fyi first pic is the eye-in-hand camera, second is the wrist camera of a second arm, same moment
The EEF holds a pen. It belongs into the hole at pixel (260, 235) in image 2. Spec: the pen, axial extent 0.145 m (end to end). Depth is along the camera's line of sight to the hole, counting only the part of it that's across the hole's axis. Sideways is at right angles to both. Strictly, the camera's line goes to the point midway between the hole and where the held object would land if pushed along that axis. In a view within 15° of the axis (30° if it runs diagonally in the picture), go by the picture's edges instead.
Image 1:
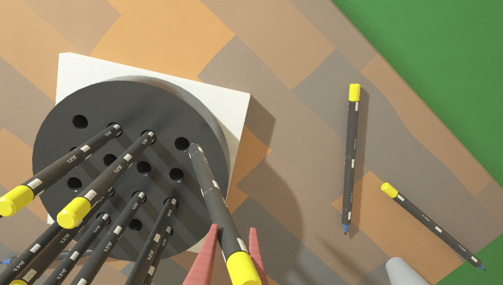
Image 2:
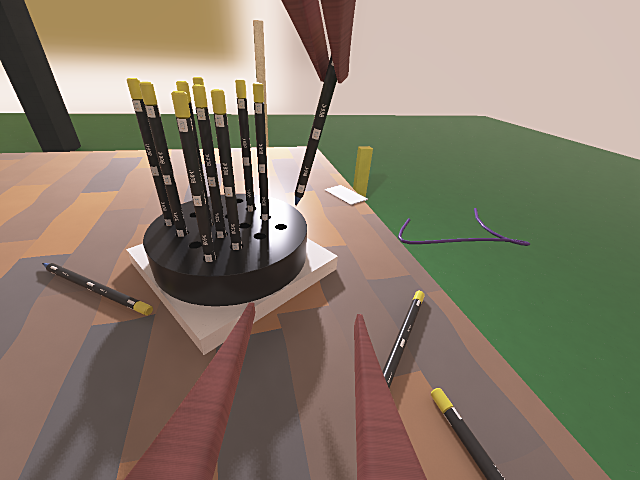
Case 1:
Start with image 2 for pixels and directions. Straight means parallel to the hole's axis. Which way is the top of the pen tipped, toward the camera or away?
toward
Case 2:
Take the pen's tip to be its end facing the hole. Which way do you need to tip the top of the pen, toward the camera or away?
away
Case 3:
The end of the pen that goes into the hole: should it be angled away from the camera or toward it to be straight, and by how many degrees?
Toward the camera, 11°
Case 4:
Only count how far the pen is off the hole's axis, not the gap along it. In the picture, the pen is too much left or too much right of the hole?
Too much right
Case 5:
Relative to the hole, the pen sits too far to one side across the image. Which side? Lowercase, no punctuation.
right
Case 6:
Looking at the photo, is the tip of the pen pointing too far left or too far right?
It's pointing too far left.
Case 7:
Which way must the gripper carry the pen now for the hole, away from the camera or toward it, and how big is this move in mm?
Toward the camera, 15 mm.
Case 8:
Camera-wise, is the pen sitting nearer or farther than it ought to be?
farther
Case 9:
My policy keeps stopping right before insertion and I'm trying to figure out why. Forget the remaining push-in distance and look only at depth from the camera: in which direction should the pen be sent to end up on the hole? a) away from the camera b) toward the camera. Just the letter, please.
b
